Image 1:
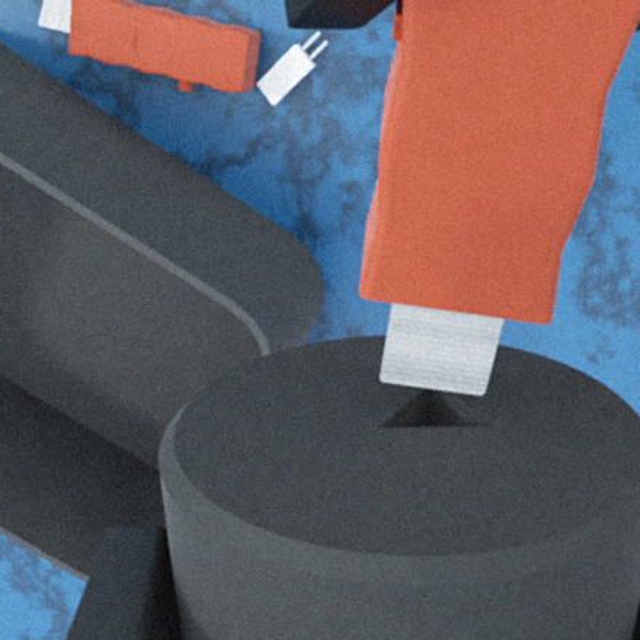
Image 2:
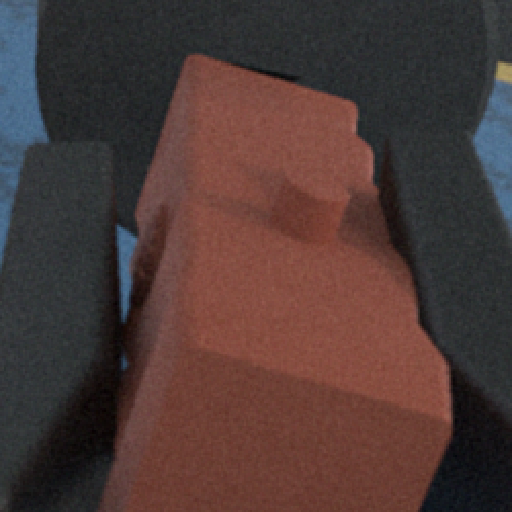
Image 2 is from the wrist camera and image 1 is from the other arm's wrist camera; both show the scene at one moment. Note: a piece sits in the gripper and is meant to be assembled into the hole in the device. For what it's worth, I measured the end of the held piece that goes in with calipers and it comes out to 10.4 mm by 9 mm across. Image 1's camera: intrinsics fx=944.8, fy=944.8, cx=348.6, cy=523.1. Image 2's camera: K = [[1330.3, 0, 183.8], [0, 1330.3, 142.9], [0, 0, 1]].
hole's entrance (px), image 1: (436, 410)
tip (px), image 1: (431, 373)
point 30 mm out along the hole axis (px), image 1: (451, 87)
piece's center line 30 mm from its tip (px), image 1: (498, 53)
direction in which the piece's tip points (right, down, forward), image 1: [-0.12, 0.75, 0.65]
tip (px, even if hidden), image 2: (241, 125)
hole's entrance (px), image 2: (237, 95)
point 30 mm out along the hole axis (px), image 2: (277, 252)
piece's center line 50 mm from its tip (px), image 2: (260, 360)
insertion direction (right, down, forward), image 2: [-0.08, -0.48, 0.88]
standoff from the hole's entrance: 3.3 mm
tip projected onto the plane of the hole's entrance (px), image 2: (238, 110)
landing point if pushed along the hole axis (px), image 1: (430, 403)
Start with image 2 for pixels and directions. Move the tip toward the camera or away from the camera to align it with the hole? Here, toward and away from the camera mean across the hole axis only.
toward
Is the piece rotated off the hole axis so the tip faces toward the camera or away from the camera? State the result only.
away
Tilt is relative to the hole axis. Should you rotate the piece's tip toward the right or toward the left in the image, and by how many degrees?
Toward the left, 3.0°
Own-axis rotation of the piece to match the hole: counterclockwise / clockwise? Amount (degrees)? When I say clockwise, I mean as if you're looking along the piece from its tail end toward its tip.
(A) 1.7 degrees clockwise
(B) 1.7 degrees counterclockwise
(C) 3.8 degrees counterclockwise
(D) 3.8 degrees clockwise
C
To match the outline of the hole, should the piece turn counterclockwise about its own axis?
yes
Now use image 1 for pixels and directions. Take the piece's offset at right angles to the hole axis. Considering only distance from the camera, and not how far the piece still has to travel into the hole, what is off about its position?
It is too far from the camera
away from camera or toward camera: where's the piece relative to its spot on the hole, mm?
away from camera, 1.7 mm
